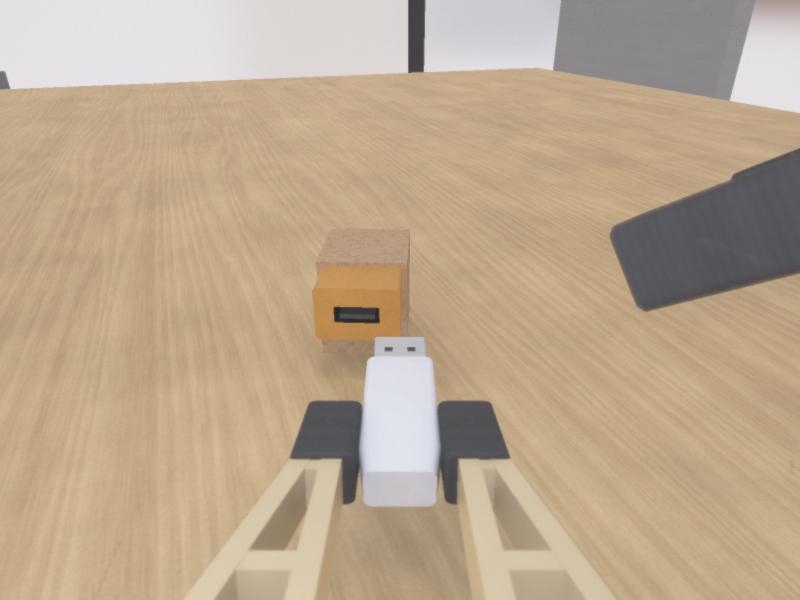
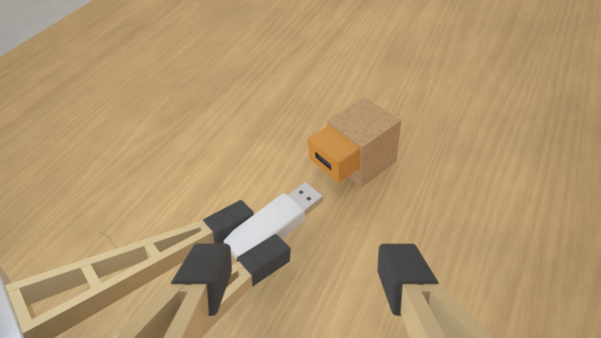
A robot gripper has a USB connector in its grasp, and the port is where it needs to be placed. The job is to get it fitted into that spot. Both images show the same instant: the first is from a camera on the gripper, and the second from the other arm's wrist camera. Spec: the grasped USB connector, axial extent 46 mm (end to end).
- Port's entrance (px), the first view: x=356, y=315
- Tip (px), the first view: x=399, y=344
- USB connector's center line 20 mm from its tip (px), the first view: x=399, y=394
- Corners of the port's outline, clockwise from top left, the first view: x=333, y=306, x=379, y=307, x=379, y=323, x=334, y=322
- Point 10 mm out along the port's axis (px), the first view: x=352, y=334
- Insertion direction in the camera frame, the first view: [0.05, -0.46, 0.88]
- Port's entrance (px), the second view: x=323, y=160
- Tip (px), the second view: x=314, y=191
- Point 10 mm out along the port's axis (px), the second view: x=307, y=171
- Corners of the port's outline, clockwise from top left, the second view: x=314, y=151, x=331, y=164, x=331, y=171, x=315, y=157
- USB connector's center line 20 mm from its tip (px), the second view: x=281, y=216
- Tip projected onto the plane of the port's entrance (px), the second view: x=339, y=173
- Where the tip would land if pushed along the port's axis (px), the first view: x=402, y=312

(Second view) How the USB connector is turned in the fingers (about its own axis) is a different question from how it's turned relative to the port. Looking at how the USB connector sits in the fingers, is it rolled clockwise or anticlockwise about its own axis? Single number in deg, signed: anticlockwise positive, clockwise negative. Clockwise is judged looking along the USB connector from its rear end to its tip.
0

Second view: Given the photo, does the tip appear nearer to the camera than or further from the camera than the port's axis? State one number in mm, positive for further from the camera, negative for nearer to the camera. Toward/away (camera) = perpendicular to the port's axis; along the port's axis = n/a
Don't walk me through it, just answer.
-8

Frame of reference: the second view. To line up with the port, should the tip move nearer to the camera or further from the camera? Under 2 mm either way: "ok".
Further

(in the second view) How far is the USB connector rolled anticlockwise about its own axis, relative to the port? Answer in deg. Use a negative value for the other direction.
0

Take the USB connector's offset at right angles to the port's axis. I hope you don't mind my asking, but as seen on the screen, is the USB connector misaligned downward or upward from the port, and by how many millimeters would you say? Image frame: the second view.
Downward, 10 mm

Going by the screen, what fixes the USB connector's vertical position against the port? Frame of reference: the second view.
Bring it higher

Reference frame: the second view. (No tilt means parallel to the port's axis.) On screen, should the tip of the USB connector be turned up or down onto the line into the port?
down

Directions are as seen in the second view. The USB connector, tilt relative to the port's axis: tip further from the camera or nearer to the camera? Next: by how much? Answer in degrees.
2° further

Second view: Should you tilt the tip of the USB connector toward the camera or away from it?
toward
